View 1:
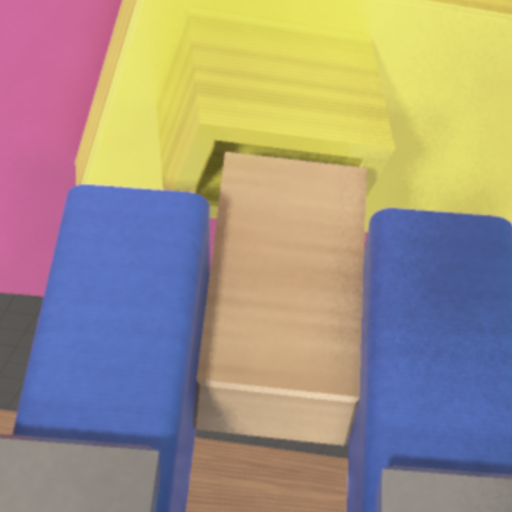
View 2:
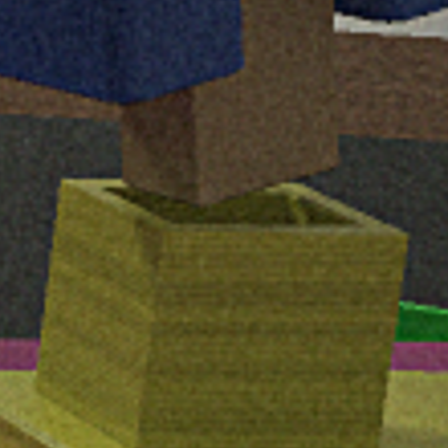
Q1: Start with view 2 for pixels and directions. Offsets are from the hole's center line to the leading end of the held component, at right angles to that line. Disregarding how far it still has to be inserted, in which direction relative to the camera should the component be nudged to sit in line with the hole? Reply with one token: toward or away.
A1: toward
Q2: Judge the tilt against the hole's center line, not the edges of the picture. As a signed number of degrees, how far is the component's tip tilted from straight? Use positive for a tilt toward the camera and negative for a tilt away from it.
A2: -6°
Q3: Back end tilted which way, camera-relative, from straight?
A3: Toward the camera.
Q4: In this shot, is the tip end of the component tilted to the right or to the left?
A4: It's tilted to the right.
